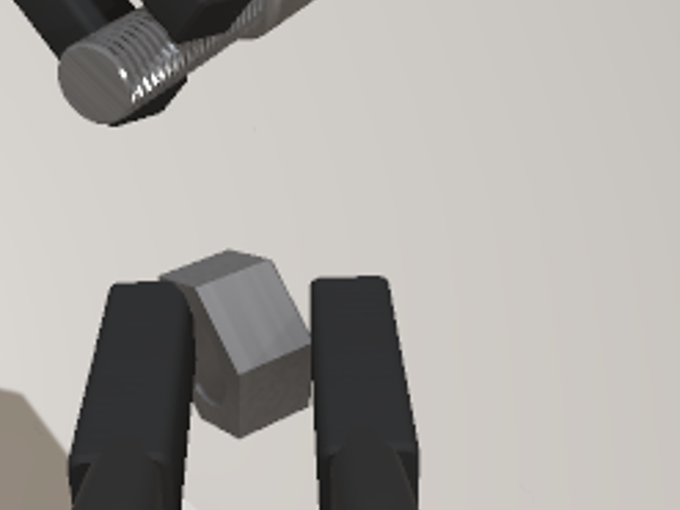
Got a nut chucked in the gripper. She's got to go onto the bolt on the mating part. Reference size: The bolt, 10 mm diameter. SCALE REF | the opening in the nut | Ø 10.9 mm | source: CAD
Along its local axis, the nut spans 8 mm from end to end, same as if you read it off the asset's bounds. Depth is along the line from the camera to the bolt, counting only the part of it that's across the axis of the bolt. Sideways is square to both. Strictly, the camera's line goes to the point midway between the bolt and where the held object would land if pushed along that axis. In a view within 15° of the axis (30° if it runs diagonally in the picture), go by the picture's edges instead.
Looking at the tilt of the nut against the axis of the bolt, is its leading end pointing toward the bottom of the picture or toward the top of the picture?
down
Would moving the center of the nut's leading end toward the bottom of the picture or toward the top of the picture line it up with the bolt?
up
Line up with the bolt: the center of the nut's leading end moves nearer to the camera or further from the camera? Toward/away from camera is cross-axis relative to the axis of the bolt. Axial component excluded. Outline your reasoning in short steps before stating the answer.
Leading end at (271, 325), bolt at (92, 85)
Gap along the axis ≈ 14.5 mm
Pushed straight on, it lands at (328, 260)
Its miss has a component of 65.9 px nearer to the camera
Scale that way ≈ 6.83 px/mm
Offset = 65.9 / 6.83 = 9.6 mm
Final answer: further
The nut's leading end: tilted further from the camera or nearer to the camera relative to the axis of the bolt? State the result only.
nearer
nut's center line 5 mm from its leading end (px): (228, 343)
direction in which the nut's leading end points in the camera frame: [0.81, -0.34, 0.48]
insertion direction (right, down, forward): [0.37, -0.48, 0.79]
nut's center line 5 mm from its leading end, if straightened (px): (248, 351)
